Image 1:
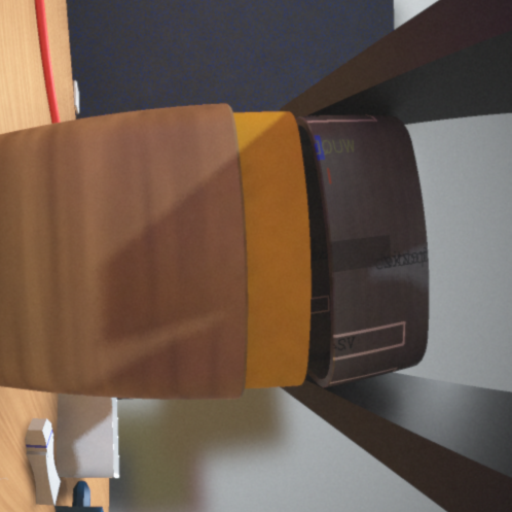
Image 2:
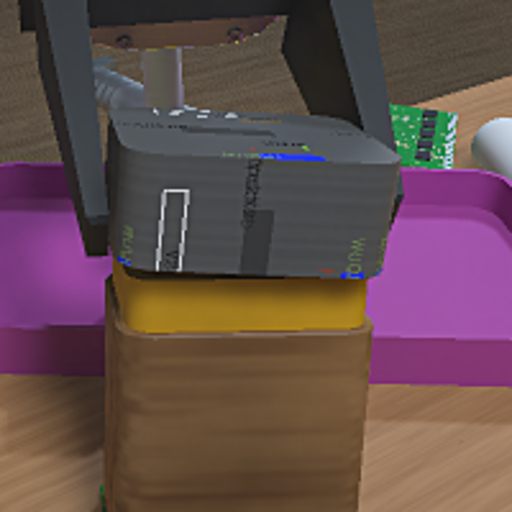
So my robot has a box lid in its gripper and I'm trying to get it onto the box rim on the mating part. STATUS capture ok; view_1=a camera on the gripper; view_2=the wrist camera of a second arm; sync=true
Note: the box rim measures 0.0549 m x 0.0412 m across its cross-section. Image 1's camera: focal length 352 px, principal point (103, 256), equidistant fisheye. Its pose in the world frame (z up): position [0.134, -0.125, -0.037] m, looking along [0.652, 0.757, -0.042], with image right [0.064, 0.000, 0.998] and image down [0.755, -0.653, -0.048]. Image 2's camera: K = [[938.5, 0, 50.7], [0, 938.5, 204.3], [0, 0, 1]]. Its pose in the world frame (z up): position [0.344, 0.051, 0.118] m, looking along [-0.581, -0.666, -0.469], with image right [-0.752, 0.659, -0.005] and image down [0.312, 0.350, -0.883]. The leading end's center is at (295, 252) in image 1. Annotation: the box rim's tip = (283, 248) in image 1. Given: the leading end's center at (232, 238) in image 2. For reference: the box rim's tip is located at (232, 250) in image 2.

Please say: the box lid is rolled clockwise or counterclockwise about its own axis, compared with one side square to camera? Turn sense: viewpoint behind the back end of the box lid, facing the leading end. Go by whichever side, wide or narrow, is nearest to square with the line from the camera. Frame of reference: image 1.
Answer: counterclockwise

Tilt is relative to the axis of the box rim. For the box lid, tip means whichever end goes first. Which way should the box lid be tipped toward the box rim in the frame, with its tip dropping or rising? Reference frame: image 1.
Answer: rising

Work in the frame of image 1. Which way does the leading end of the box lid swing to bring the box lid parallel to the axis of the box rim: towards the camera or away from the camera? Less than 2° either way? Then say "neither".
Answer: away

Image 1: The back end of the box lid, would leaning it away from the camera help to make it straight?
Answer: No

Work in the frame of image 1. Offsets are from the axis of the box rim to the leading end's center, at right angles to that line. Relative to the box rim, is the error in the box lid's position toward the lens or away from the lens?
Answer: Away from the lens

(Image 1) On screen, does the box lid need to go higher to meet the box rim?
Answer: Yes

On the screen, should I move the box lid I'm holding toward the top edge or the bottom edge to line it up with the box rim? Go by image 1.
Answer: top

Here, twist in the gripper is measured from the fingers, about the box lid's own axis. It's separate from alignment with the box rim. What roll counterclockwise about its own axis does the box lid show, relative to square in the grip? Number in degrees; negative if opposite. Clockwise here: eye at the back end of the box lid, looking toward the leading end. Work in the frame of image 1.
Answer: 0
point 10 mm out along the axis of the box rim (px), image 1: (321, 246)
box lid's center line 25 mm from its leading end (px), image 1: (376, 243)
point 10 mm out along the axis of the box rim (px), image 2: (234, 209)
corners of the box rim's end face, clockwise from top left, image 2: (110, 227), (320, 223), (376, 276), (127, 281)
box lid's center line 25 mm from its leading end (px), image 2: (245, 134)
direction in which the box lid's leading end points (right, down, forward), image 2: [-0.05, 0.95, 0.31]
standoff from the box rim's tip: 4.5 mm
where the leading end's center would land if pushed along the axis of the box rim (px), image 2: (231, 257)
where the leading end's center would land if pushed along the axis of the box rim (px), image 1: (278, 253)
